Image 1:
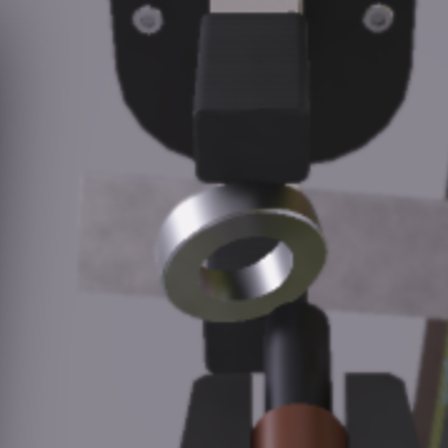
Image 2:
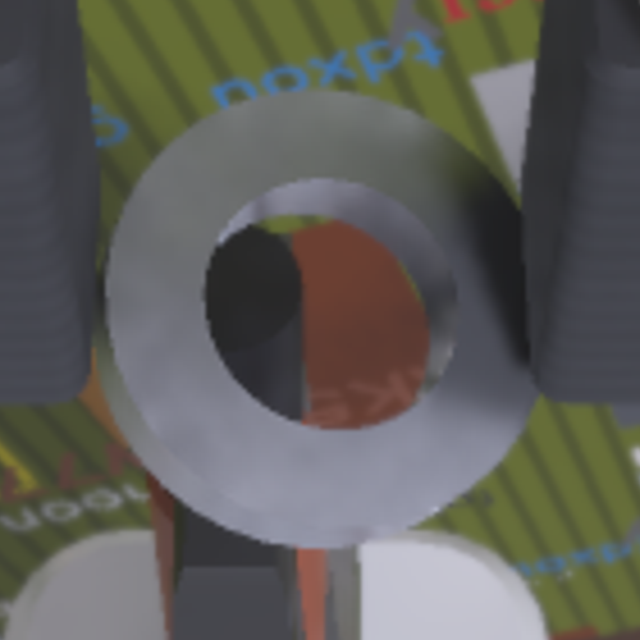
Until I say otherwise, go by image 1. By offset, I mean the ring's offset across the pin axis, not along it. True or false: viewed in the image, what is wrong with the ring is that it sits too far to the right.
False

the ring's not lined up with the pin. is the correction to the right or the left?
to the right

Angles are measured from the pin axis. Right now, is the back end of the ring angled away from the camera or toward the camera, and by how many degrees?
Toward the camera, 13 degrees

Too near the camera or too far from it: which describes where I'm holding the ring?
Too near the camera.

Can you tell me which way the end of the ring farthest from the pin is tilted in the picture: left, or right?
Left
